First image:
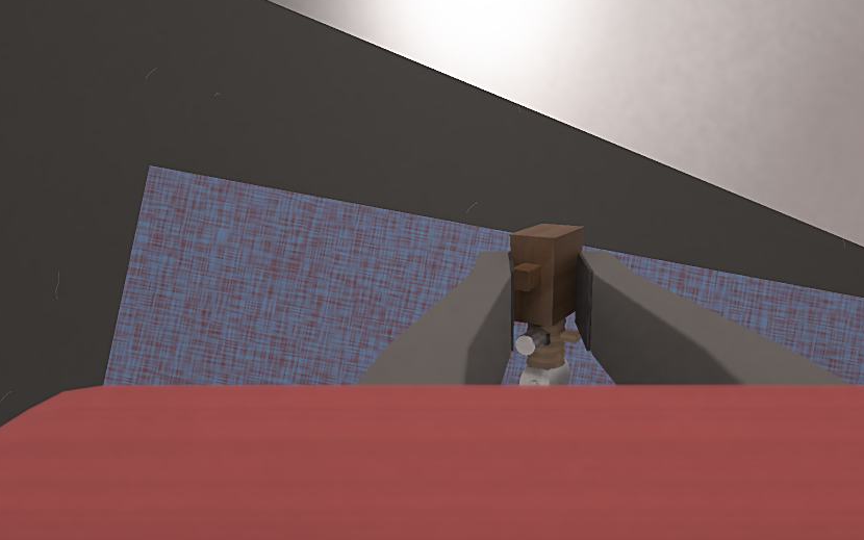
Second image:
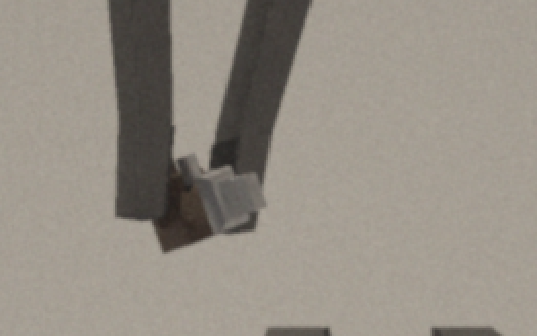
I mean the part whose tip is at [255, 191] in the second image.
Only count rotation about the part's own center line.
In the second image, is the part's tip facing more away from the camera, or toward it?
Toward
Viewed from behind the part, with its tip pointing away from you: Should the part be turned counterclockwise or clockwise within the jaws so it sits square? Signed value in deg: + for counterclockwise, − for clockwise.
28
